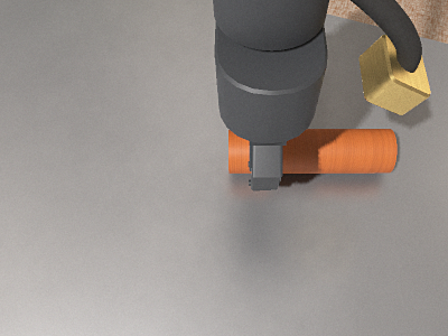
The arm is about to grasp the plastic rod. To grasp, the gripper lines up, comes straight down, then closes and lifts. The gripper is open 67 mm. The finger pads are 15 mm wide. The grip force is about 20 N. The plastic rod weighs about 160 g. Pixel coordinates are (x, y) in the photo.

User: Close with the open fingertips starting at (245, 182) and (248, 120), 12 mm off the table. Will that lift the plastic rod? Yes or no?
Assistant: Yes
